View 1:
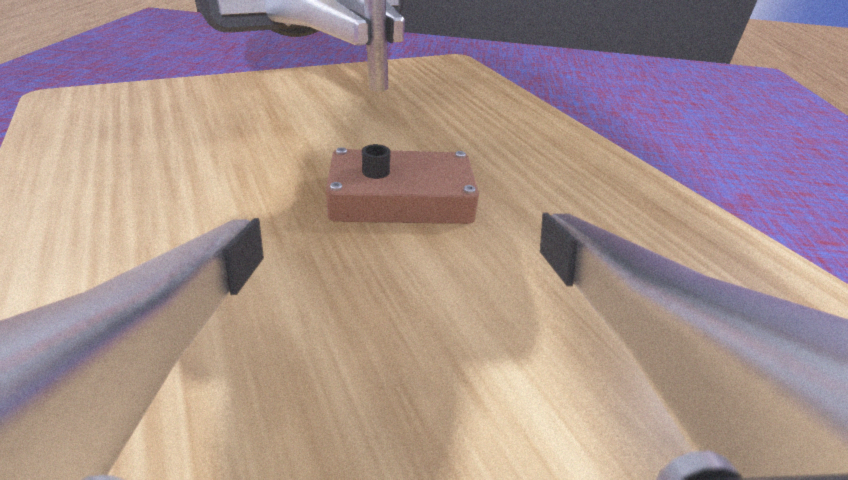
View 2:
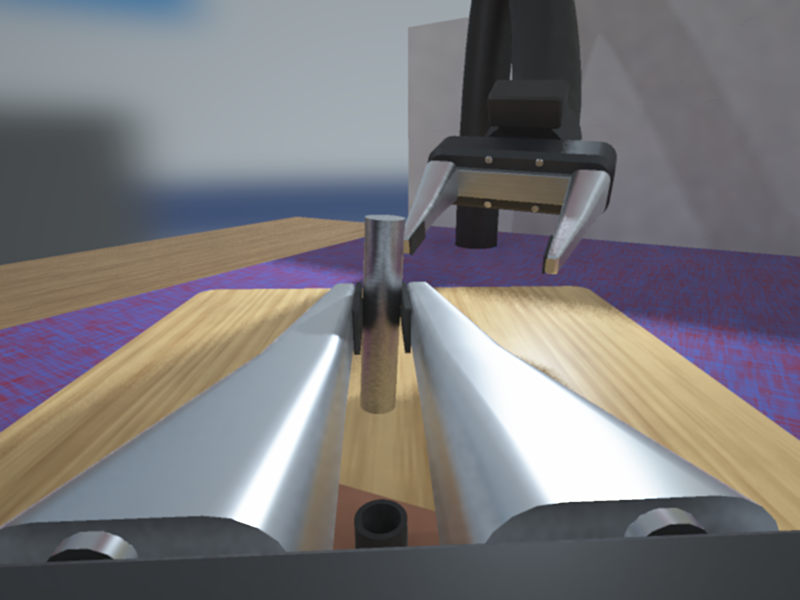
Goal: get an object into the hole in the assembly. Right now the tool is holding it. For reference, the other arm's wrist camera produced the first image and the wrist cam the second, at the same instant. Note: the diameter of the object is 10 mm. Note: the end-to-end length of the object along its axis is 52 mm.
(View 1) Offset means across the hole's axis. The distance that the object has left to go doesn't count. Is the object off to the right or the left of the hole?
It's off to the right.
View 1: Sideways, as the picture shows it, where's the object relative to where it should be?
Too far right
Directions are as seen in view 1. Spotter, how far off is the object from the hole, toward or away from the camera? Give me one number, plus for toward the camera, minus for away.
+2 mm
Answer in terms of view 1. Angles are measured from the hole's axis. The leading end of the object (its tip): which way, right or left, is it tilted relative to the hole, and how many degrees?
Right, 3°
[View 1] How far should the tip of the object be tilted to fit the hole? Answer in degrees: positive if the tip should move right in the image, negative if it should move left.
-3°
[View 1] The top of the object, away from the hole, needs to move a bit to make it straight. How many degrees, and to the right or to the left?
3° to the right
